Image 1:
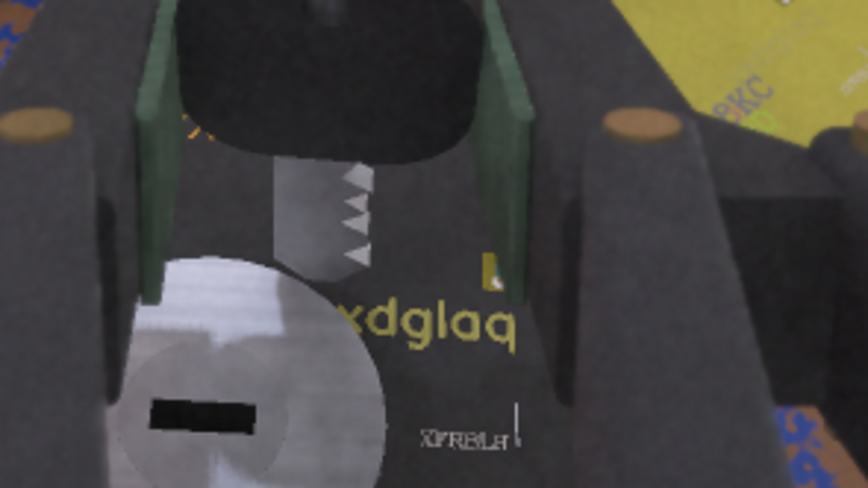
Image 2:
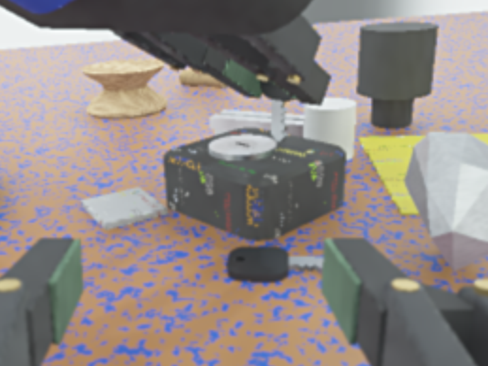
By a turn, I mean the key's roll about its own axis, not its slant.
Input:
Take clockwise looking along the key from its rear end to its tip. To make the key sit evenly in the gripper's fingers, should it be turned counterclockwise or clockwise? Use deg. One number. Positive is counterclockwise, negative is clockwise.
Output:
+6
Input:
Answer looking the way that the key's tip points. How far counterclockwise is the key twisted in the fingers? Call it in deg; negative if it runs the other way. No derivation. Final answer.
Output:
-6
